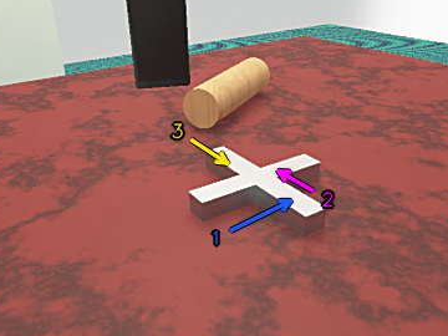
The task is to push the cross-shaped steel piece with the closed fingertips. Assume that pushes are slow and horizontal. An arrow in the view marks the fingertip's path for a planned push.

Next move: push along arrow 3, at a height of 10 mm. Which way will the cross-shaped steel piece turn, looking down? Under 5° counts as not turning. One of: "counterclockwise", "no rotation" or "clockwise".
no rotation

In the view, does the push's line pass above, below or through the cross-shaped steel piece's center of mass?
Through it

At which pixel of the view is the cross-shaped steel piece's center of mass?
(257, 185)

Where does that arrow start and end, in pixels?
From (191, 140) to (227, 163)
